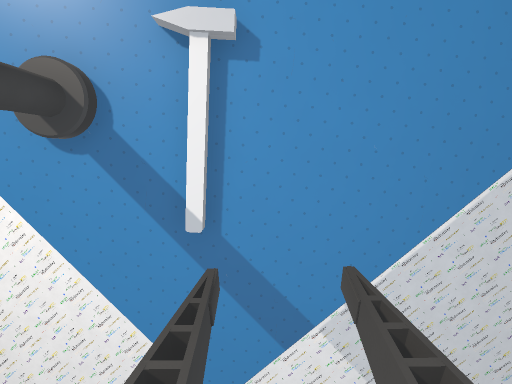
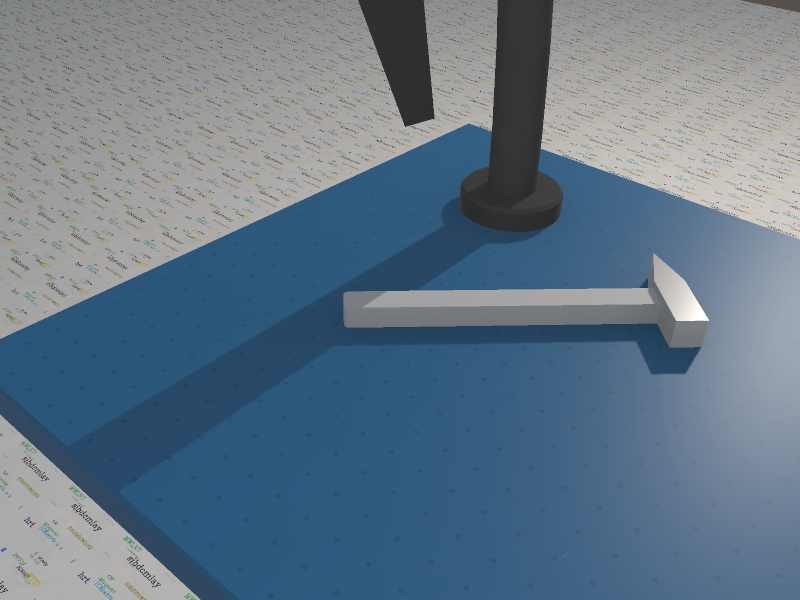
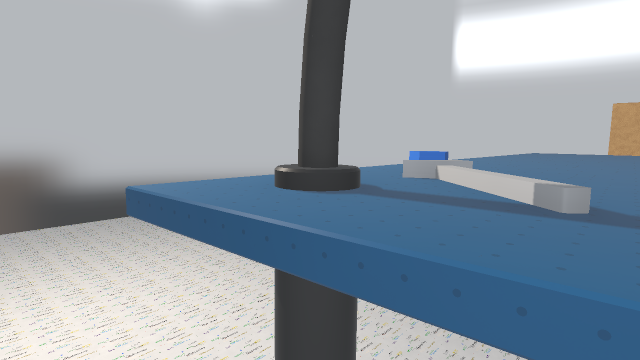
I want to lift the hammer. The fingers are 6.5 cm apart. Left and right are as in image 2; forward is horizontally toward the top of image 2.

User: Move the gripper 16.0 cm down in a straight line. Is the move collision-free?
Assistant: Yes
